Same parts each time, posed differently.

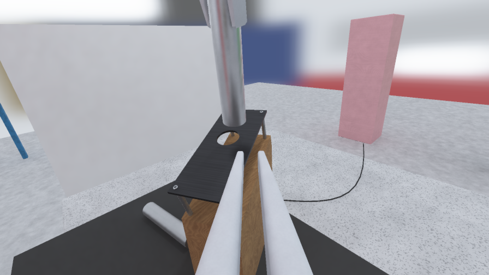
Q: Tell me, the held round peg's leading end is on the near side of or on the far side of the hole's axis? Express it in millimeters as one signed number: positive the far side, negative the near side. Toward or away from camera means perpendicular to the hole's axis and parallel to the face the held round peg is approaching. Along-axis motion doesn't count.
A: -4.3
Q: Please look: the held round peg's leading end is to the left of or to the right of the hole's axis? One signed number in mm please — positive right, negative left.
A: 11.1
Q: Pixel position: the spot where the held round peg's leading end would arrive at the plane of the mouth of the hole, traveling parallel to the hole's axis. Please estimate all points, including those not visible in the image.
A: (238,137)

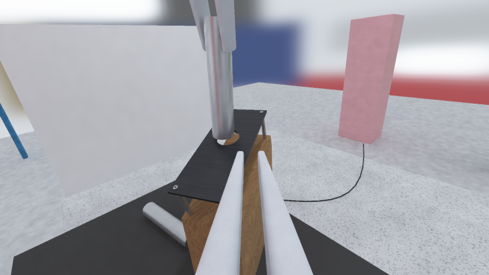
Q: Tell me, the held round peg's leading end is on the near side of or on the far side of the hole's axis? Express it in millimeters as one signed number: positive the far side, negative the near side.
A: 3.0
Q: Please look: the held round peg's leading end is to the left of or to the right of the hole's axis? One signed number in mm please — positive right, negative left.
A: -4.0
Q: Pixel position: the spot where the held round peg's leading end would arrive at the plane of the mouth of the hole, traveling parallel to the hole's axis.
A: (224,136)

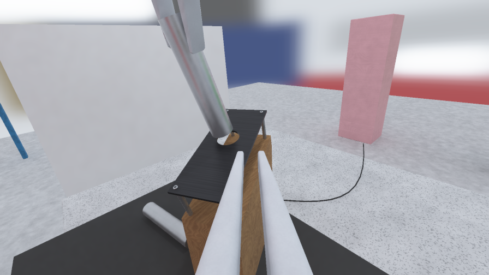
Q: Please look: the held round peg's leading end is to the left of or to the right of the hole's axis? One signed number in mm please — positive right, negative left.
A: -4.1
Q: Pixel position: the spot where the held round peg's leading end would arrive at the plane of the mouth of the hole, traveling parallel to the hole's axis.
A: (224,138)

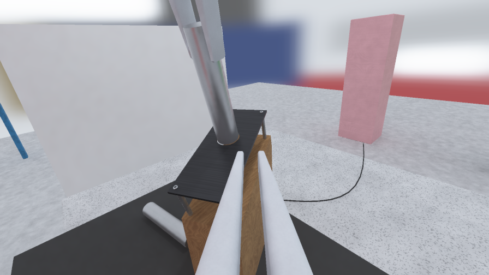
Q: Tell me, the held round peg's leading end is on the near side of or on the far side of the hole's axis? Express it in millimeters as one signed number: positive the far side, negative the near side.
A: 0.0
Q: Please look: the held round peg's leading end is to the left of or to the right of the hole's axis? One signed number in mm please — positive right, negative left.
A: 0.0
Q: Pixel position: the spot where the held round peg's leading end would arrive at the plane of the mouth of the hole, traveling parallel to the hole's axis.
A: (227,137)
